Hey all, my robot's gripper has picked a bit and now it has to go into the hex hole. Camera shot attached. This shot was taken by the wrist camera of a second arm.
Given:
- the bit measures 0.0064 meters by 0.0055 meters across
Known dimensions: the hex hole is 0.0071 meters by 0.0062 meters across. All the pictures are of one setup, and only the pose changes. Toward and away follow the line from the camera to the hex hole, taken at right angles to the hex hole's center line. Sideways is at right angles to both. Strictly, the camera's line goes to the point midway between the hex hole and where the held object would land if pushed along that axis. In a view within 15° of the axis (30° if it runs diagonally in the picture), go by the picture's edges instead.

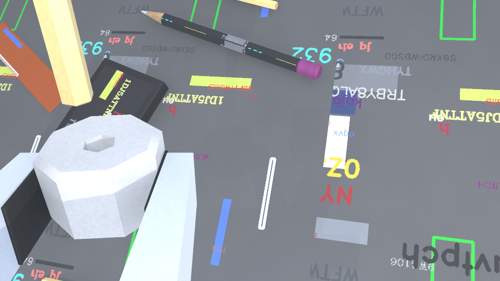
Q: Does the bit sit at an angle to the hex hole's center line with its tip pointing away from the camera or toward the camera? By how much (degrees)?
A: 0 deg

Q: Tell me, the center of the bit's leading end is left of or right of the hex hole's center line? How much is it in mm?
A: 2 mm left

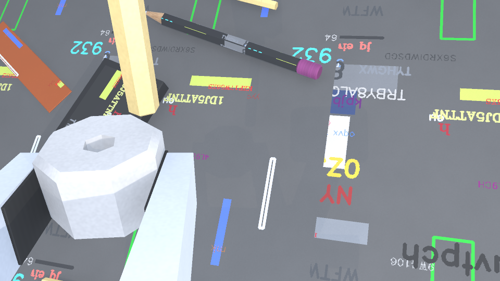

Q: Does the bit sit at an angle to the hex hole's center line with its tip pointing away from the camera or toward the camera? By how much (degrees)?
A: 0 deg

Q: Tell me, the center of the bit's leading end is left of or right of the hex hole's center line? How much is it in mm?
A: 10 mm right

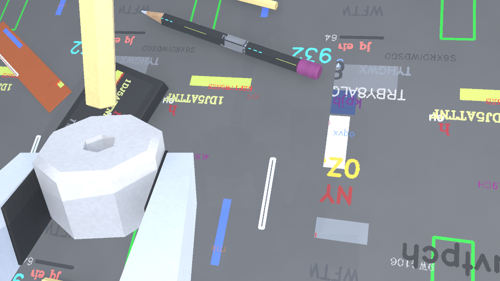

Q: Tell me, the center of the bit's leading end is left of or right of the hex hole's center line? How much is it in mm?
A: 2 mm right

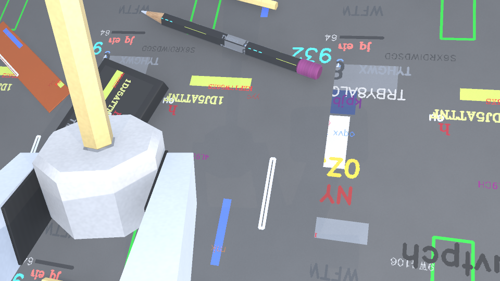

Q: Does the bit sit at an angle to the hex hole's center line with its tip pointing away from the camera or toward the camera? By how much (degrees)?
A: 0 deg

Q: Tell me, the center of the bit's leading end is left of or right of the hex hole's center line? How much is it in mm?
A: 0 mm

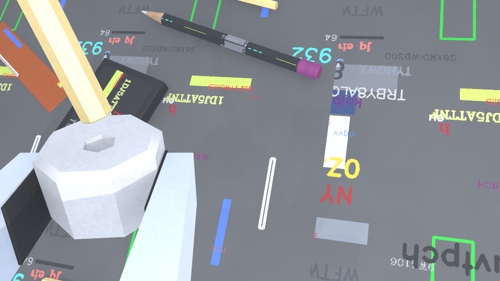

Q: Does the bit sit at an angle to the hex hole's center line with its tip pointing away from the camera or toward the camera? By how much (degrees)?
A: 12 deg toward

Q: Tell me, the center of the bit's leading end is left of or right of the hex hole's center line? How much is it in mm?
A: 1 mm right
